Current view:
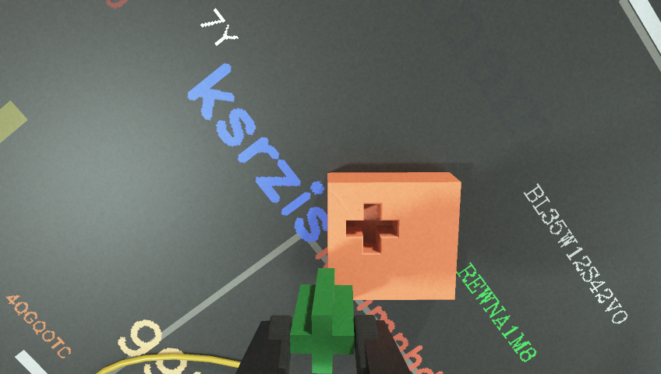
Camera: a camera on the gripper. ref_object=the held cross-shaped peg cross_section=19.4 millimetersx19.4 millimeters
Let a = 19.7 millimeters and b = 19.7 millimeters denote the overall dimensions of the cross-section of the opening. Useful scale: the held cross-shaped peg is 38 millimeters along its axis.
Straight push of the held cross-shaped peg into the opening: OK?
No. Swing the held cross-shaped peg's tail end 3° to the right, pivoting on its tip. Move the held cross-shaped peg 20.4 mm to the right and 18.9 mm toward the viewer. Then guide it straight in.

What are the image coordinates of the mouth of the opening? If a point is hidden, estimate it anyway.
(372, 228)

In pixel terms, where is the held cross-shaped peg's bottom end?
(326, 292)

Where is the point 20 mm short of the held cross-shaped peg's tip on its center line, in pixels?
(324, 316)

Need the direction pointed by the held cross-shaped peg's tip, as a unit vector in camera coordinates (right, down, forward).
[0.04, -0.22, 0.97]

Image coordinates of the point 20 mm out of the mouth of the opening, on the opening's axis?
(377, 246)

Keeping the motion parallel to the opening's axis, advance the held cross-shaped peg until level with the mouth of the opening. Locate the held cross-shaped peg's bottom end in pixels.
(326, 282)
